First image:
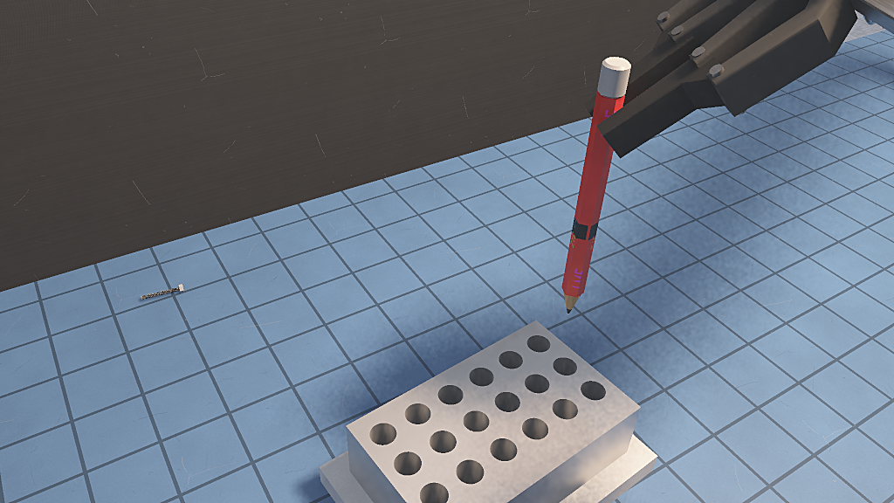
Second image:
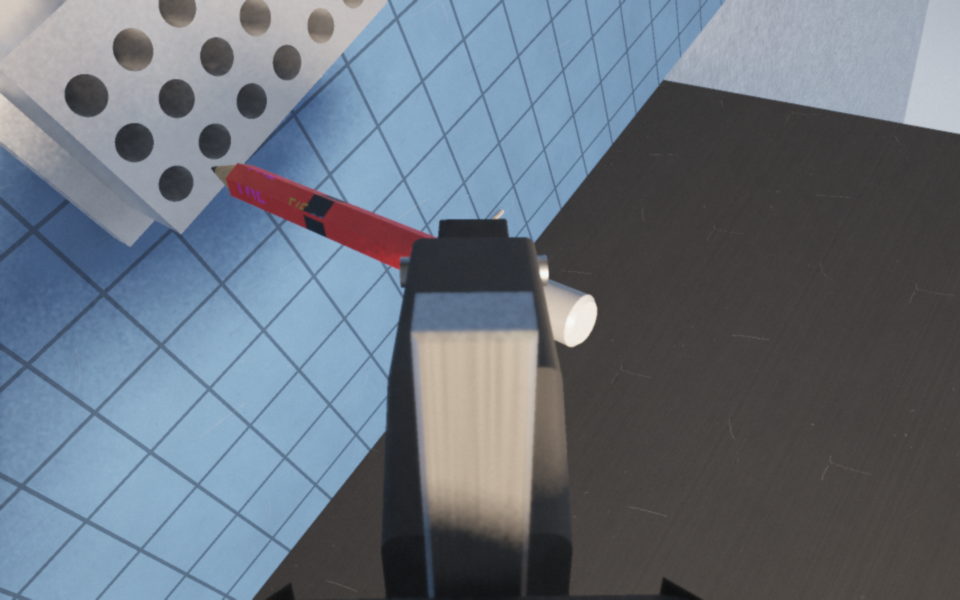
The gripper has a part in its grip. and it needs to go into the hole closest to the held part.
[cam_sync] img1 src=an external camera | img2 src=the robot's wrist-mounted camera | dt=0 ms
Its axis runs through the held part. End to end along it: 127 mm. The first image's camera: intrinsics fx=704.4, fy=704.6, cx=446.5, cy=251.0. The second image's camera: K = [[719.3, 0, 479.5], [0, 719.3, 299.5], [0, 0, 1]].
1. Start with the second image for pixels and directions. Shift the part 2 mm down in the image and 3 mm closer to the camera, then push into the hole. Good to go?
Yes. It's already straight, so go ahead.
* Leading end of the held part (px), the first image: (568, 312)
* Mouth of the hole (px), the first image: (565, 366)
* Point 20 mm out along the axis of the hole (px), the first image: (570, 338)
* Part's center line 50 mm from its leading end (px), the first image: (584, 229)
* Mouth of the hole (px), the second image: (134, 142)
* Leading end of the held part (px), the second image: (212, 168)
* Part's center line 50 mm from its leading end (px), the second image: (324, 214)
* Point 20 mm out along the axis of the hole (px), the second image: (168, 157)
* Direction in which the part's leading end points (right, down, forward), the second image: [-0.76, -0.33, 0.55]
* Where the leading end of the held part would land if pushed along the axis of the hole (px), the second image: (145, 140)
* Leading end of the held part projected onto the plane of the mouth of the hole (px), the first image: (557, 366)
